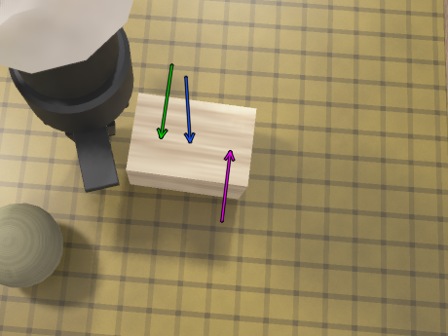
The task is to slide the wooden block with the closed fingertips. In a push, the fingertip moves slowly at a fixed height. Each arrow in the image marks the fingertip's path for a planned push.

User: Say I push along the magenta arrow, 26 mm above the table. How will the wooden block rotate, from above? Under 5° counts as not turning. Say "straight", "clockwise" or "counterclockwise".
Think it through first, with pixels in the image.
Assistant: The push goes from (221, 221) to (230, 151).
In the image, it goes mostly up.
The center of mass is at (190, 148).
The push's line passes right of the center of mass.
Pushing up, right of the center of mass, turns it counterclockwise.
Answer: counterclockwise
